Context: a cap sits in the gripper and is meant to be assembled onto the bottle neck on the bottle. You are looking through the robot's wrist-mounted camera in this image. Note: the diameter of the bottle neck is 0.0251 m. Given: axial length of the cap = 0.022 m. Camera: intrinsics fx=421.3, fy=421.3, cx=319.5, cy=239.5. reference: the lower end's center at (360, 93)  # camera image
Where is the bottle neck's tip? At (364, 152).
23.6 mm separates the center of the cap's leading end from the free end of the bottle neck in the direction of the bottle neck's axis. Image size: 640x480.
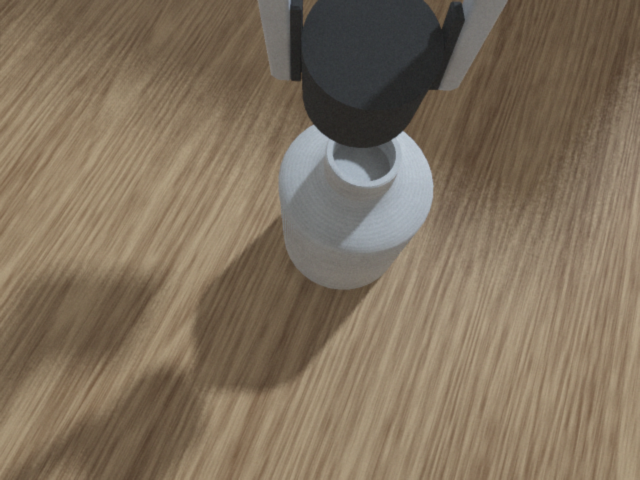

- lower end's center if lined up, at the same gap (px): (376, 107)

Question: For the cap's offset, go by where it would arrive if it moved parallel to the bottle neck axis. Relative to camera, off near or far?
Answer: Far

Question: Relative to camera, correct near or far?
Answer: Near
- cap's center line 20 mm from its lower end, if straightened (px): (371, 36)
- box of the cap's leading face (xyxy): [302, 40, 417, 148]

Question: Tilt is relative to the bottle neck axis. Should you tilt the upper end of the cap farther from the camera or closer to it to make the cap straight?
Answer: farther

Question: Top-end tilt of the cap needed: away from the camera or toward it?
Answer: The top end needs tilting 10° away from the camera.
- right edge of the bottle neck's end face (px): (400, 161)
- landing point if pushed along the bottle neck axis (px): (350, 139)
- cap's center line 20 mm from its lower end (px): (371, 49)
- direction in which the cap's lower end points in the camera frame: [-0.03, 0.15, 0.99]
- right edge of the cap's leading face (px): (416, 106)
